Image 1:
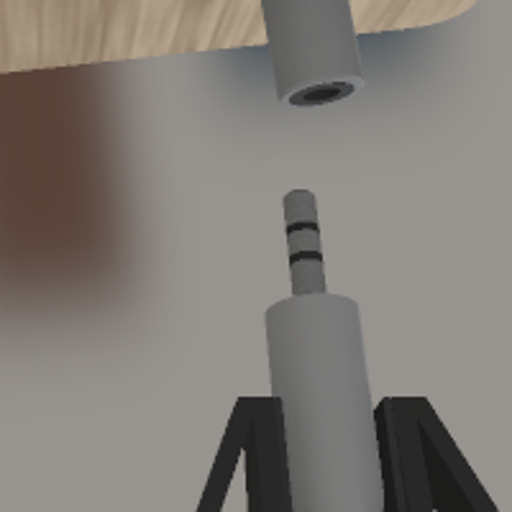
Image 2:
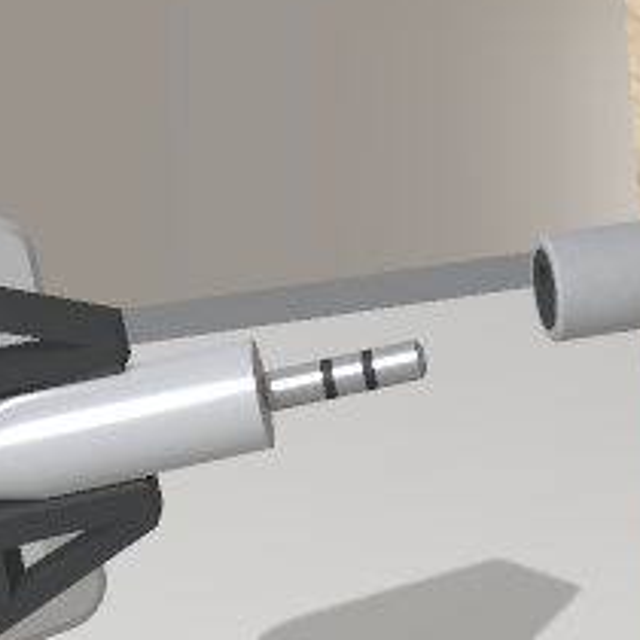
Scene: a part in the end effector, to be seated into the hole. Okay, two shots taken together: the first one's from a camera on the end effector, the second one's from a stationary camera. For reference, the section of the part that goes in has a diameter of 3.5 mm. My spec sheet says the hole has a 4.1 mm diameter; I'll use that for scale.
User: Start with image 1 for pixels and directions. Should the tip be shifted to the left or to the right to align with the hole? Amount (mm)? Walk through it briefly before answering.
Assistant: Tip at [298, 194], hole at [321, 94]
Gap along the axis ≈ 11.1 mm
Pushed straight in, it lands at [281, 98]
Its miss has a component of 40.0 px to the left
Scale that way ≈ 9.22 px/mm
Offset = 40.0 / 9.22 = 4.3 mm
=> Right, 4.3 mm

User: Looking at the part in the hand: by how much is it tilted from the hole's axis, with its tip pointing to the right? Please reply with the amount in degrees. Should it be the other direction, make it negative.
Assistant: 3

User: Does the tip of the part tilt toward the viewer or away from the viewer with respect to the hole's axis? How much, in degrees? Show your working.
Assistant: If it were straight, the part would be seen about 77° from end-on
It's seen about 61° from end-on
Its tail end leans 77 - 61 = 16° toward the viewer, so its tip points away from the viewer
=> Away, 16 deg

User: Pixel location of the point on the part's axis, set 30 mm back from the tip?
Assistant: [328, 464]

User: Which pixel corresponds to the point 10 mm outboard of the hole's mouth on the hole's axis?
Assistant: [337, 180]

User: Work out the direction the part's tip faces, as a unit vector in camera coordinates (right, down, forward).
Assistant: [0.00, -0.88, 0.47]

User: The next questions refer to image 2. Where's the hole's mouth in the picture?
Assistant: [545, 288]

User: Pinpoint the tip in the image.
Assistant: [424, 358]

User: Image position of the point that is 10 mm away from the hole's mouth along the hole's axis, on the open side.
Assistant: [433, 305]

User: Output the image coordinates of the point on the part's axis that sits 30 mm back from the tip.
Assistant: [75, 434]

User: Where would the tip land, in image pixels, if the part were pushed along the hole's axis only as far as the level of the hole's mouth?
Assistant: [548, 338]
